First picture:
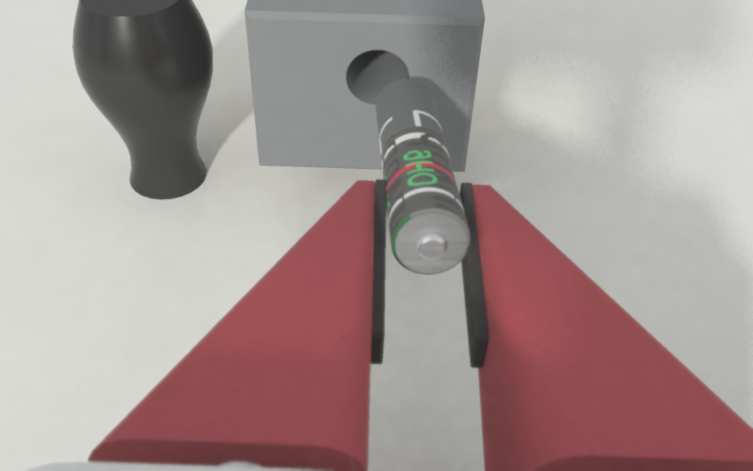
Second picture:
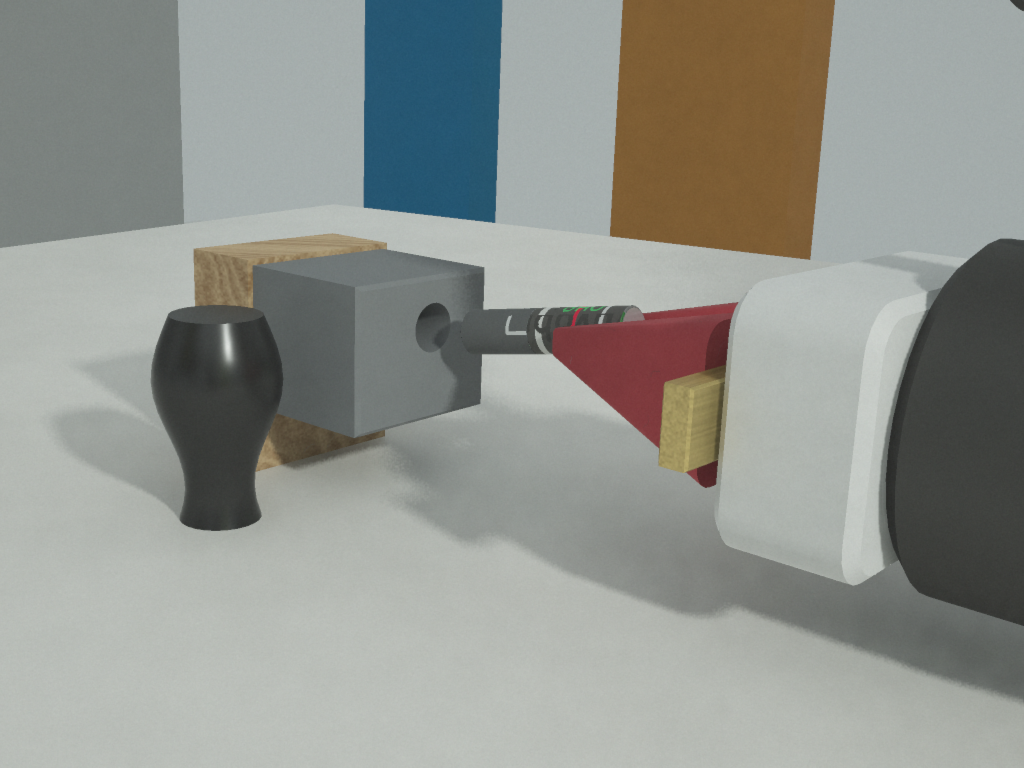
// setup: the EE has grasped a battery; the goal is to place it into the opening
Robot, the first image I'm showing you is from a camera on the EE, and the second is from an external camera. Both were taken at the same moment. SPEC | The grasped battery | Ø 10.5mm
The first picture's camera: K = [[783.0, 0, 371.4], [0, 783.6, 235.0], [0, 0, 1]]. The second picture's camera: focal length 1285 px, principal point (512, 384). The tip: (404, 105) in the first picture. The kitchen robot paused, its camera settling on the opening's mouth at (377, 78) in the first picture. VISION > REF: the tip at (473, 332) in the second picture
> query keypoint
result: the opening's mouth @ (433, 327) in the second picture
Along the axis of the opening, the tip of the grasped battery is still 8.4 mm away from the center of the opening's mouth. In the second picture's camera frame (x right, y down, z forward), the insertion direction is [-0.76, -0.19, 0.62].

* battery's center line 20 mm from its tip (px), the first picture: (414, 158)
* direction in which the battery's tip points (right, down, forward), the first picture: [-0.04, -0.55, 0.83]
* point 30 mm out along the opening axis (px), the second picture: (531, 350)
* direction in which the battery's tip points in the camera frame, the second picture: [-0.79, -0.01, 0.61]
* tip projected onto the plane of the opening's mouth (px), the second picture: (447, 326)
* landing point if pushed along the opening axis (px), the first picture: (404, 80)
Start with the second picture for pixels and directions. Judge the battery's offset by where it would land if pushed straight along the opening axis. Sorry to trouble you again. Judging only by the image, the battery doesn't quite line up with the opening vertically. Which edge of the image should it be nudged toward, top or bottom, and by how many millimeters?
Bottom, 1.1 mm
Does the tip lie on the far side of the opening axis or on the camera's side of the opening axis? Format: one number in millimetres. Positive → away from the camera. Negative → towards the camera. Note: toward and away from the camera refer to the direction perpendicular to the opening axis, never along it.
4.9
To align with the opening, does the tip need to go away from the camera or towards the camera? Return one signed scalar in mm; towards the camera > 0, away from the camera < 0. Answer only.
4.9
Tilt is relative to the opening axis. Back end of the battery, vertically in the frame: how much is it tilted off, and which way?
10°, up
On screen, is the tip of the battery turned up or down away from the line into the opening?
down
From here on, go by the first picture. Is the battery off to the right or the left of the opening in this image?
The right
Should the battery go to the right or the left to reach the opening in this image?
The left
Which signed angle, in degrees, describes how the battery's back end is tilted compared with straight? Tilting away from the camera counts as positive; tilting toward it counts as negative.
-10°
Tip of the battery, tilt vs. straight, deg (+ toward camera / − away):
-10°
